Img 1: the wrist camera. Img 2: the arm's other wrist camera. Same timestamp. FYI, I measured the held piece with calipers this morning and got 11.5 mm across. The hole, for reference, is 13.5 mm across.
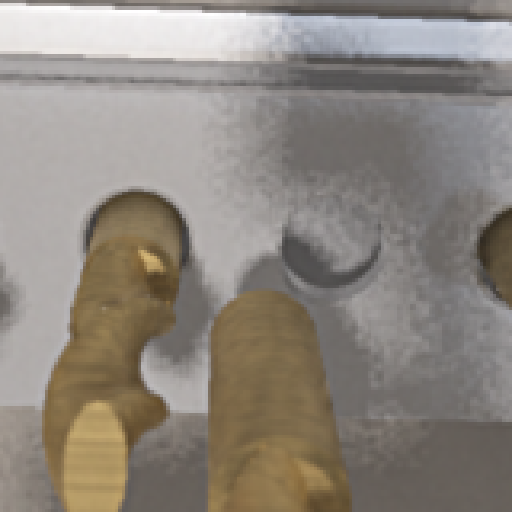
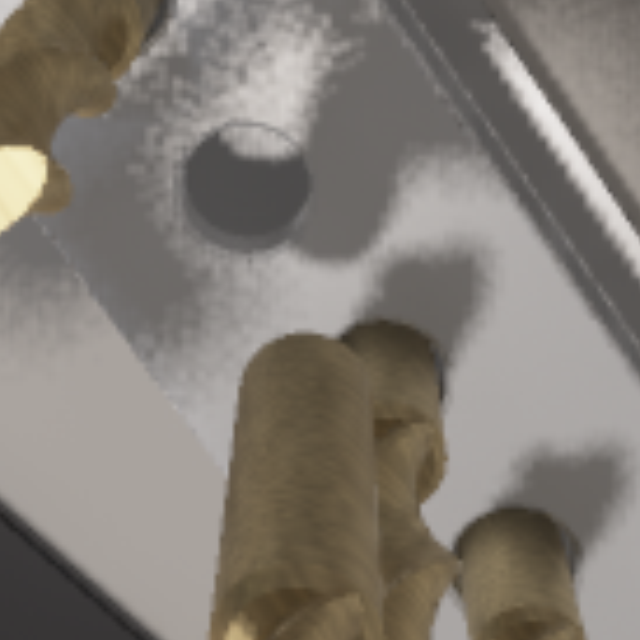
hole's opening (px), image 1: (333,250)
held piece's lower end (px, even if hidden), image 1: (263,339)
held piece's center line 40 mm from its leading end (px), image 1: (278,485)
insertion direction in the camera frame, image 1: [-0.01, -0.13, 0.99]
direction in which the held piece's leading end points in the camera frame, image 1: [-0.01, -0.13, 0.99]
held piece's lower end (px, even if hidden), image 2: (305,390)
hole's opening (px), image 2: (245,192)
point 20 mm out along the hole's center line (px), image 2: (236,251)
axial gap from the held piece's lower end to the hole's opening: 34.9 mm
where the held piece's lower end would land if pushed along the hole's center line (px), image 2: (310,264)
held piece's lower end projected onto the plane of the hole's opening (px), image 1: (254,256)

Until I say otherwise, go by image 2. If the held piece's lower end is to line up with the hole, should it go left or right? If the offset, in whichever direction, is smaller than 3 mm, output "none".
left

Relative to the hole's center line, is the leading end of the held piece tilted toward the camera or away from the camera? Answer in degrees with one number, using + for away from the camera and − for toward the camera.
0

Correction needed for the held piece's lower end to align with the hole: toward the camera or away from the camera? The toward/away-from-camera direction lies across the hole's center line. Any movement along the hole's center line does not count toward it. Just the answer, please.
toward
